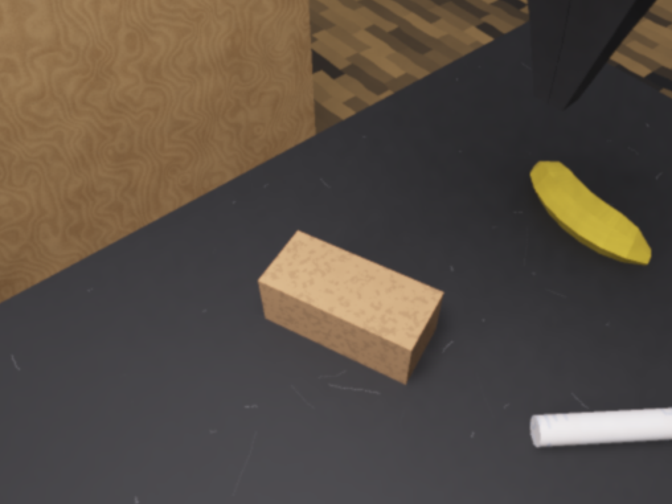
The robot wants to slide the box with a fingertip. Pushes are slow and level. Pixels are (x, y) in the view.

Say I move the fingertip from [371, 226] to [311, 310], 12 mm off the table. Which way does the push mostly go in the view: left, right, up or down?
down

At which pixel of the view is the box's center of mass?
[350, 305]

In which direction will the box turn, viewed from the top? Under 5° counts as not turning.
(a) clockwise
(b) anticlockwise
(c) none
b
